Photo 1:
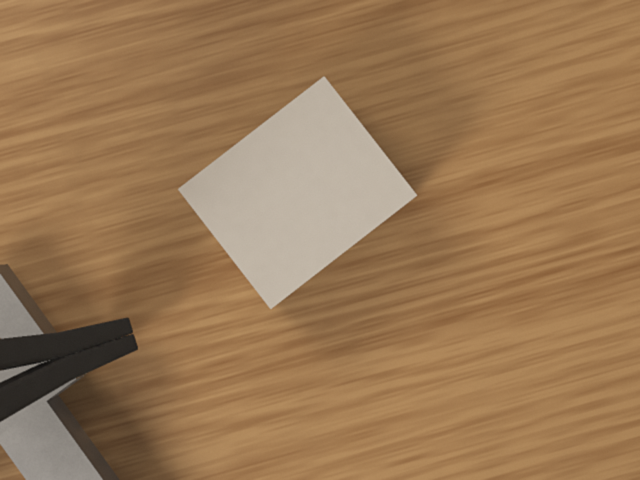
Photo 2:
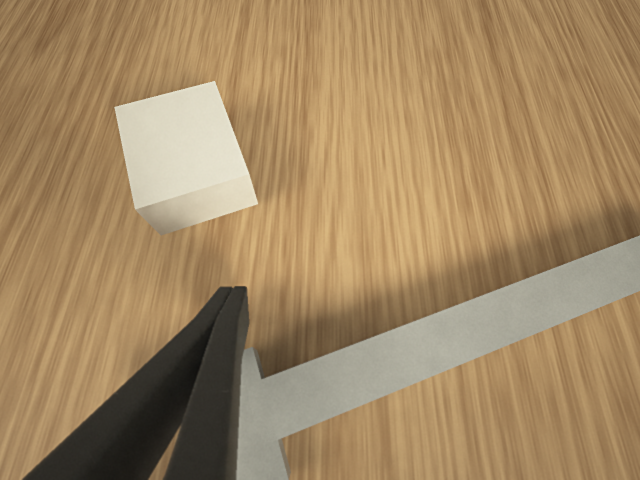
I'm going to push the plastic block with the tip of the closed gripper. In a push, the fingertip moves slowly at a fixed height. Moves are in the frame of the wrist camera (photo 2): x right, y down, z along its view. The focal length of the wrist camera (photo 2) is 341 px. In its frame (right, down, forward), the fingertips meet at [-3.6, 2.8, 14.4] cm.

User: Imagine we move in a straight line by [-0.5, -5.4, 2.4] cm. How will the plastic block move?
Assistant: It slides, and turns counterclockwise by about 15° (seen from above).

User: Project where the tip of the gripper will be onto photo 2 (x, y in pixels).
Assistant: [237, 186]

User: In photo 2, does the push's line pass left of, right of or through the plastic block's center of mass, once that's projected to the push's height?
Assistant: Right of it
